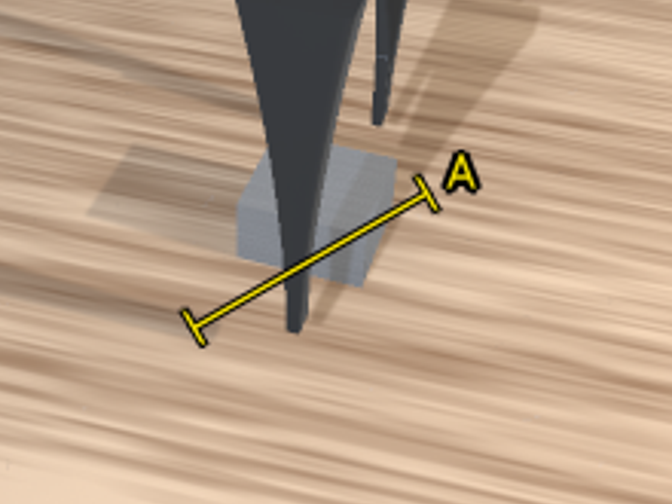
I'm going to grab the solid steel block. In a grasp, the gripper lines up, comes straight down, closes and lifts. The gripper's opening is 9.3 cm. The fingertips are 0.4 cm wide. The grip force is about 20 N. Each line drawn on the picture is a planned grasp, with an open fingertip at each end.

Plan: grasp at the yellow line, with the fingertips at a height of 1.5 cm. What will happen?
It slips out as the fingers close.
